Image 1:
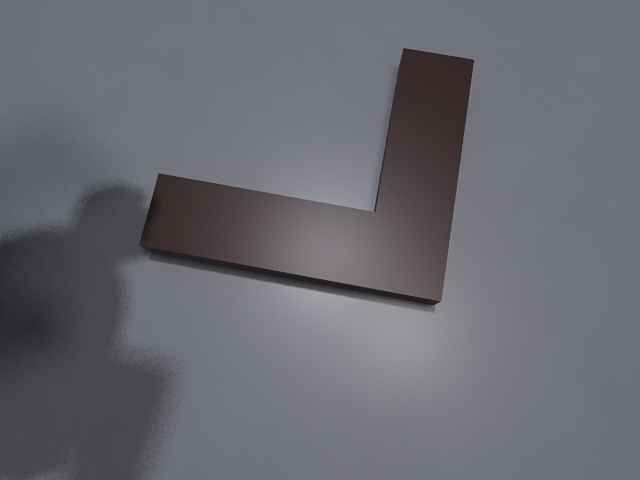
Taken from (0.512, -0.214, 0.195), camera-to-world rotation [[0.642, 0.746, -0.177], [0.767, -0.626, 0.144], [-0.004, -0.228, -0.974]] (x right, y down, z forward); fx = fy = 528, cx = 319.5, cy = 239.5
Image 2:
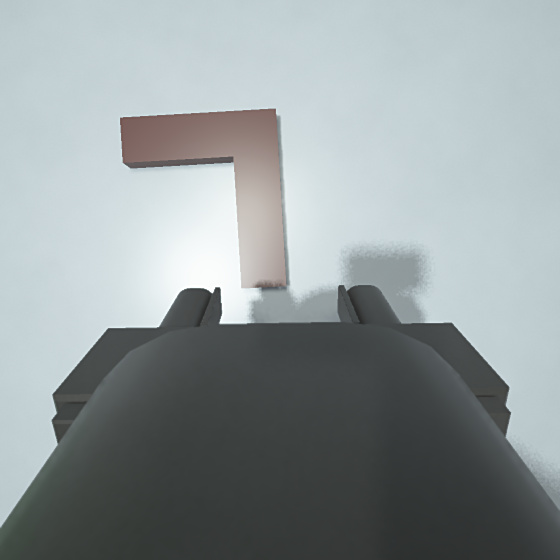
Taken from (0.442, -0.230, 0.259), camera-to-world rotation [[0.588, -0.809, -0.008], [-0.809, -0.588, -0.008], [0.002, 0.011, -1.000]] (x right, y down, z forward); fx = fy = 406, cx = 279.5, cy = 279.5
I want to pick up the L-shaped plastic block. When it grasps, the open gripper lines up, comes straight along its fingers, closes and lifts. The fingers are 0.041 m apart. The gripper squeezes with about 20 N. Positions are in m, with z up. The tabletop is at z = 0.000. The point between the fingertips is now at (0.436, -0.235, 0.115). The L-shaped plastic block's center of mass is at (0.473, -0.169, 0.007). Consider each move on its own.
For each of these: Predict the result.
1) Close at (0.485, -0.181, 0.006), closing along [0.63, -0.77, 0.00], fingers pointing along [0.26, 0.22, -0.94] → It's held firmly, and lifts cleanly.
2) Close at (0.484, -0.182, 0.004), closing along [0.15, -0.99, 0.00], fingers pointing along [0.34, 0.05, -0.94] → A finger hits the L-shaped plastic block on the way in.
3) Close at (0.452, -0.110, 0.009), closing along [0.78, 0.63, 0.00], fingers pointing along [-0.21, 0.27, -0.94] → It's held firmly, and lifts cleanly.
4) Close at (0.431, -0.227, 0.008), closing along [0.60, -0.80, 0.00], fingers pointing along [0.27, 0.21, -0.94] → It's held firmly, and lifts cleanly.
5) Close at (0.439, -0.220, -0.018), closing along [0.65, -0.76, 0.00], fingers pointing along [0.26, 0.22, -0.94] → A finger hits the table on the way in.
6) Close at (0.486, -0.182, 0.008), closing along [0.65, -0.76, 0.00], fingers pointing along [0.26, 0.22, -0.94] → It's held firmly, and lifts cleanly.
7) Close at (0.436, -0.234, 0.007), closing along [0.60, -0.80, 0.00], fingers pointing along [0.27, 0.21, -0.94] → A finger hits the L-shaped plastic block on the way in.
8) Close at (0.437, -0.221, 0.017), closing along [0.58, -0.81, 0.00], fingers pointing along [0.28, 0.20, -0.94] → The fingers miss it, and close on air.
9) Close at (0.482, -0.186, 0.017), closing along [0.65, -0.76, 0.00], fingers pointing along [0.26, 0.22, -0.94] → The fingers miss it, and close on air.
